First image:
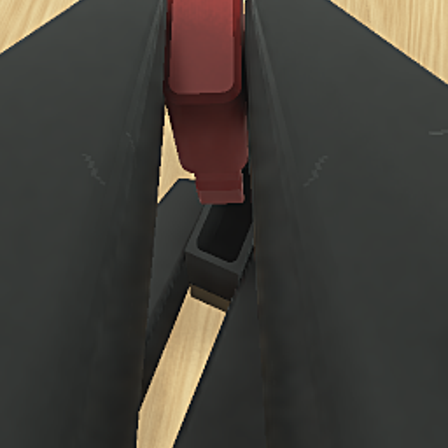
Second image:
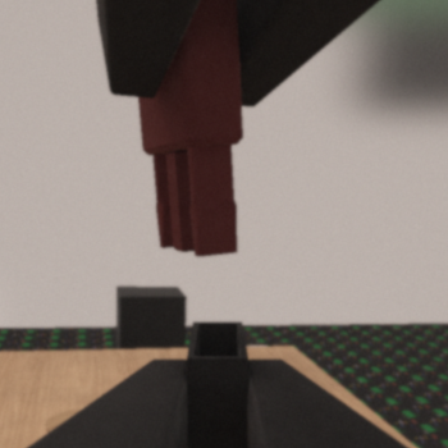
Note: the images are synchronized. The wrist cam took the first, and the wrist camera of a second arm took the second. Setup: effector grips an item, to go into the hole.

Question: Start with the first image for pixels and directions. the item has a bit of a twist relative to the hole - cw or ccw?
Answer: ccw

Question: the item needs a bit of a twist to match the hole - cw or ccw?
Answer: cw

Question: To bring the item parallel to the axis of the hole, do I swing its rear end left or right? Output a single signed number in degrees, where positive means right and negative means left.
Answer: +3.2

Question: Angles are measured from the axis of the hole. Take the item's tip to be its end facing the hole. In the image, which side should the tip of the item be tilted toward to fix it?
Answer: Left

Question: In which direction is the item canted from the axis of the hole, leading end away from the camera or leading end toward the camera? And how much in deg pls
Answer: Toward, 1.4°

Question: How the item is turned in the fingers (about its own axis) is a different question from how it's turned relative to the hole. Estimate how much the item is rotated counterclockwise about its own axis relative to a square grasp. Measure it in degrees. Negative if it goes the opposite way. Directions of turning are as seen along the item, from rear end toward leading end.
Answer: -0.1

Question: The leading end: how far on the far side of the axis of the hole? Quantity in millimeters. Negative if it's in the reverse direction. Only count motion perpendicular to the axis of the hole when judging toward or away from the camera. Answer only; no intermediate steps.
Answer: +2

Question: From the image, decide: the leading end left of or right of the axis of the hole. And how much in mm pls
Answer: Left, 3 mm

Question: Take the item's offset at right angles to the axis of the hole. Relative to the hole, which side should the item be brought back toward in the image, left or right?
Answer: Right
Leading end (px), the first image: [221, 142]
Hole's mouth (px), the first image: [240, 193]
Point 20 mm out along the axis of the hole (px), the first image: [241, 148]
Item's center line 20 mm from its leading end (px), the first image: [213, 85]
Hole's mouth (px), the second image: [217, 338]
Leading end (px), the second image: [196, 249]
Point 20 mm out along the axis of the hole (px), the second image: [217, 234]
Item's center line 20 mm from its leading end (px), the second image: [188, 139]
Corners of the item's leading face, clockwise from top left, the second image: [159, 247], [193, 243], [238, 252], [199, 257]
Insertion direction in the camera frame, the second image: [0.00, 0.97, 0.25]
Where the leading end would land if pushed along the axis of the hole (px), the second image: [196, 336]
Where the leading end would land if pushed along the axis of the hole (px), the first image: [222, 181]

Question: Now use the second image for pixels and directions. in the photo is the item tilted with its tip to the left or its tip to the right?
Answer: right

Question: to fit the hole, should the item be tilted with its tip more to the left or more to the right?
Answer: left

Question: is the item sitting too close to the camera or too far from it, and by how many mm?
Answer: too far from the camera, 1 mm
